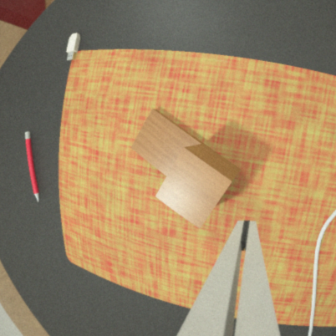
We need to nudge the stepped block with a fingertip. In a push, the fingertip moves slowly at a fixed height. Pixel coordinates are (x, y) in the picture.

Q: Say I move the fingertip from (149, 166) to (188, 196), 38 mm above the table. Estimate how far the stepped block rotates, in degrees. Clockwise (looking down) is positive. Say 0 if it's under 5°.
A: -36

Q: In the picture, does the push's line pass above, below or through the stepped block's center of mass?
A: Below it

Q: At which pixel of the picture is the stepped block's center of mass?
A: (193, 174)
